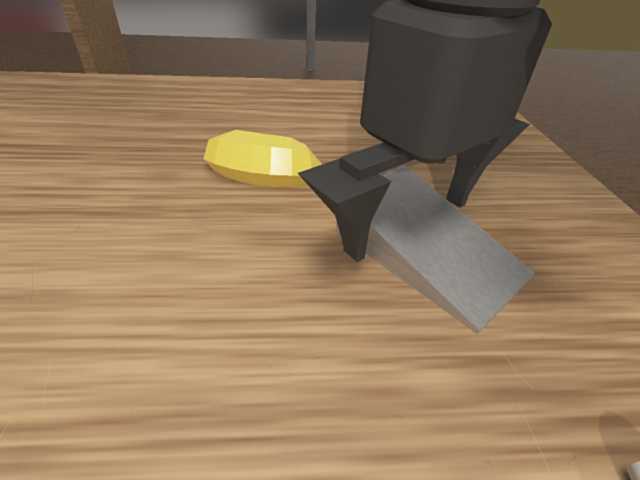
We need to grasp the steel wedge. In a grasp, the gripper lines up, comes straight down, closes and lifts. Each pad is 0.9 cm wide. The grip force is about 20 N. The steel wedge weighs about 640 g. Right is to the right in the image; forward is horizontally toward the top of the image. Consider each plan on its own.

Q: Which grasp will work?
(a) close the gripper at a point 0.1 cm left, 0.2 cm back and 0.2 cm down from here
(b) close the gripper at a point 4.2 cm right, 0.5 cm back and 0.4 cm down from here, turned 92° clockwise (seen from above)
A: (a)

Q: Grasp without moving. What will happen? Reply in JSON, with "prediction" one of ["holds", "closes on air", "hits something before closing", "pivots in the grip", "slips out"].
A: {"prediction": "holds"}

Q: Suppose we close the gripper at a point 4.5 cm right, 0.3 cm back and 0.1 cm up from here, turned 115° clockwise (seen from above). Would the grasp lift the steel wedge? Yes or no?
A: No

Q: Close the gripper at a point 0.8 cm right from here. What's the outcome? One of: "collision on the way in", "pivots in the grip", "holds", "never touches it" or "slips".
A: holds

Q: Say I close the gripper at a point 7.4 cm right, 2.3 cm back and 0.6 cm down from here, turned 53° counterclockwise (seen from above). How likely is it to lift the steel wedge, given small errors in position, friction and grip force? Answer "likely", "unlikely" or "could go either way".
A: unlikely

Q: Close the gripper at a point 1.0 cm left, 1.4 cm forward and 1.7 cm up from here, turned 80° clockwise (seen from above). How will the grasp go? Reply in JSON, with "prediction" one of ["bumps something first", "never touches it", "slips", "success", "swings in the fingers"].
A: {"prediction": "never touches it"}

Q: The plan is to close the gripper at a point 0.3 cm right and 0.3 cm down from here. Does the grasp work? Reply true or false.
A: true

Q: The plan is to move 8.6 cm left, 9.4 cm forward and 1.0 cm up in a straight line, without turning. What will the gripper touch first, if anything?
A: The banana
